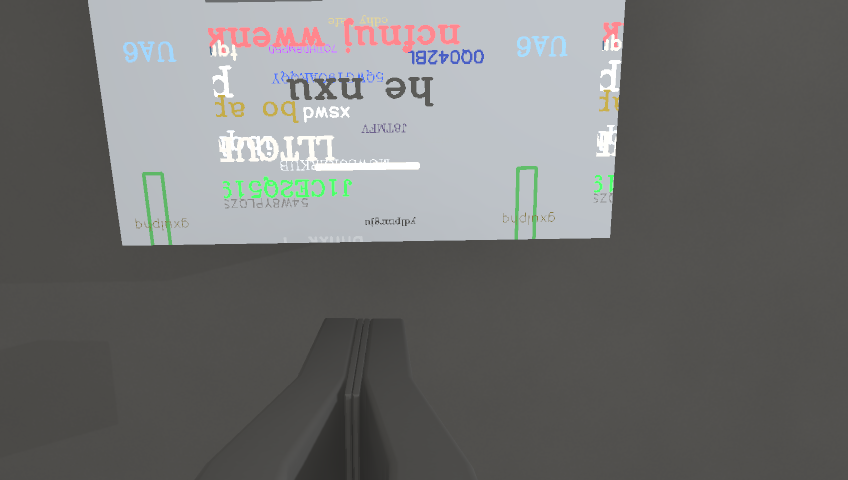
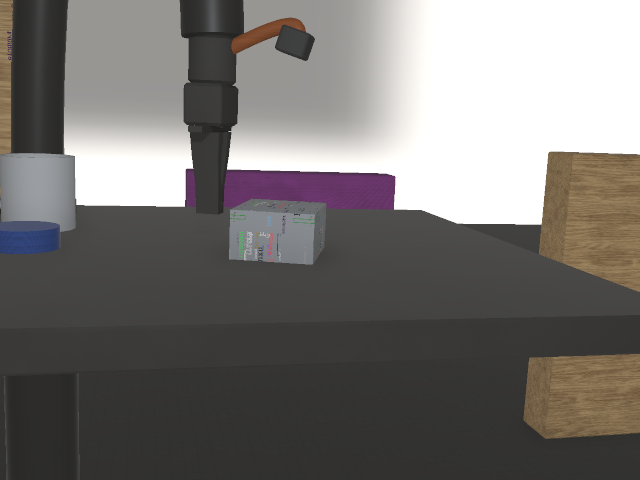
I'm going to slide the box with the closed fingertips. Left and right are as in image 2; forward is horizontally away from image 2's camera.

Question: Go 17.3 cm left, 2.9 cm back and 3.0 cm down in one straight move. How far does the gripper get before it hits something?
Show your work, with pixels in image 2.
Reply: Path of the gripper's tip: [209, 212] to [22, 240]
Height above the table: 3.5 cm to 0.5 cm
After 12.9 cm, a finger hits the cylinder at [59, 225].
Answer: About 12.9 cm
